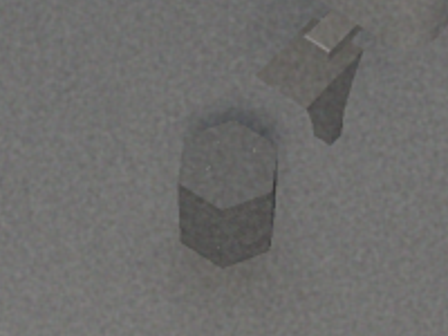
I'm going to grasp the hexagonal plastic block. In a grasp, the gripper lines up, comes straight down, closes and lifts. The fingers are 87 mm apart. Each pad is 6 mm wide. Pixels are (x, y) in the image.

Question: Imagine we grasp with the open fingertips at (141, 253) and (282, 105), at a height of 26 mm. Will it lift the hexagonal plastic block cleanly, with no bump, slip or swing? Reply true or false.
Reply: true
